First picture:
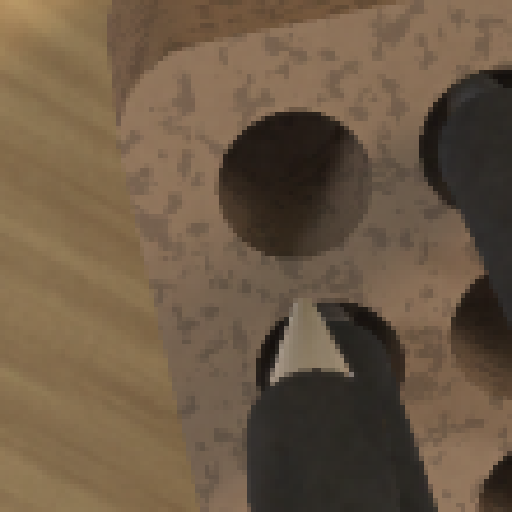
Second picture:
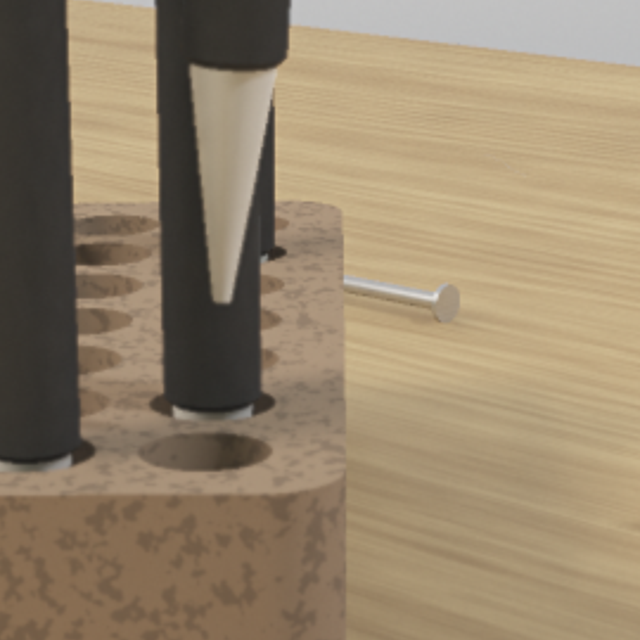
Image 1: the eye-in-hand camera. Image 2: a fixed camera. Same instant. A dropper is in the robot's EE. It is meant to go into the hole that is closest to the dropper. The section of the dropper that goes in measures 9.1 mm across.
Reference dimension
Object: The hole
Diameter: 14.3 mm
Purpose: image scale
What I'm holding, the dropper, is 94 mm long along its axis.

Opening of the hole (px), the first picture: (295, 185)
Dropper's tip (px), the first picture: (303, 306)
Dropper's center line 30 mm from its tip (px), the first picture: (318, 455)
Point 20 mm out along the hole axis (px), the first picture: (318, 265)
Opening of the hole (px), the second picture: (205, 451)
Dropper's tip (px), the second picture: (221, 300)
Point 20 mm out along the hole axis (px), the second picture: (202, 267)
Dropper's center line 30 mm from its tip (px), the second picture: (236, 16)
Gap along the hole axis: 15.2 mm
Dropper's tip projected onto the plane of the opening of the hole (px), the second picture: (223, 436)
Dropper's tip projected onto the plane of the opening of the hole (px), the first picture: (287, 244)
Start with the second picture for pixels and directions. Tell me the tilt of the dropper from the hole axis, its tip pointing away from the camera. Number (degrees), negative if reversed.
1
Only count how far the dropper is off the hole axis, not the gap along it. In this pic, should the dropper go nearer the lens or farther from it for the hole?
Nearer
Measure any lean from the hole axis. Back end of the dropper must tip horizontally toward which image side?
Left
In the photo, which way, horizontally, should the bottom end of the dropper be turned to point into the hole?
Right
